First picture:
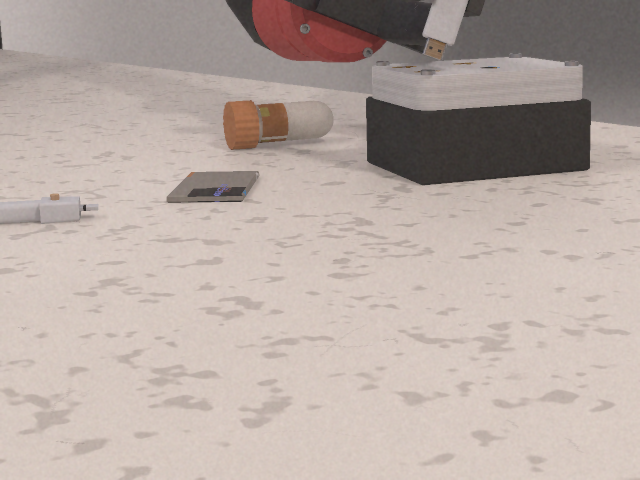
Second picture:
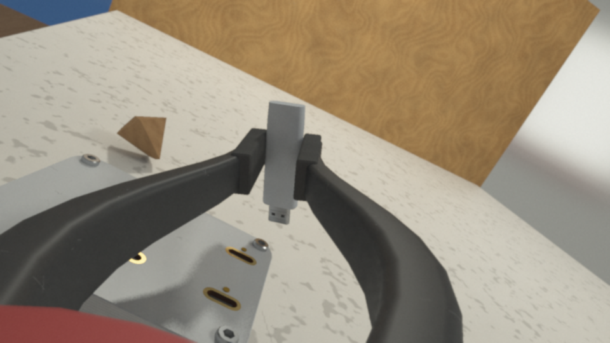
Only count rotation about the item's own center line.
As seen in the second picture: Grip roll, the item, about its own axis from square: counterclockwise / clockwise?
clockwise
